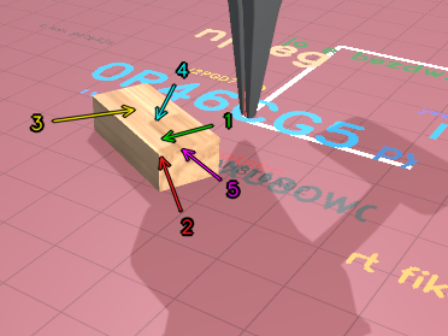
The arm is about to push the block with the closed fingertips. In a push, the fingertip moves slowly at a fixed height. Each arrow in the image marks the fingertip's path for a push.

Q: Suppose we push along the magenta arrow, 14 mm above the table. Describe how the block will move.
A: It slides along with almost no turn.
